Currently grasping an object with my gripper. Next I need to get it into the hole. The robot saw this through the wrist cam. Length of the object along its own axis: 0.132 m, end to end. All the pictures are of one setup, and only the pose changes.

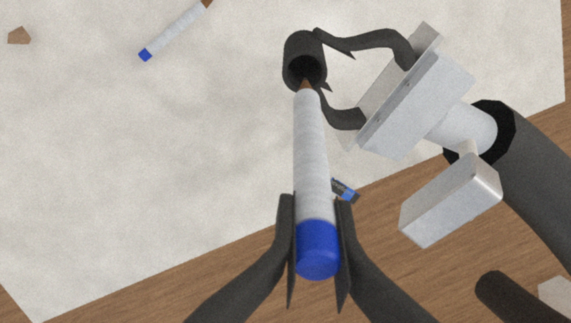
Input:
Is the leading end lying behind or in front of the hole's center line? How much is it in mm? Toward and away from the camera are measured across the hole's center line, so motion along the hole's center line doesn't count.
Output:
0 mm

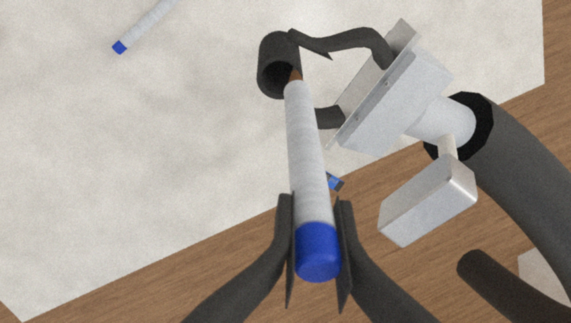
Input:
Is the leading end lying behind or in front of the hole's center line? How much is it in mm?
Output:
In front, 7 mm

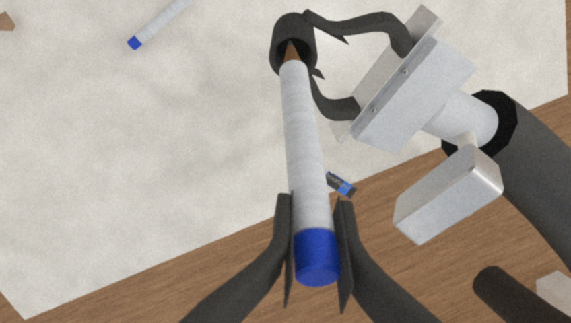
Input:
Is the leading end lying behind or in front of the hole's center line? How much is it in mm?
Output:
In front, 9 mm
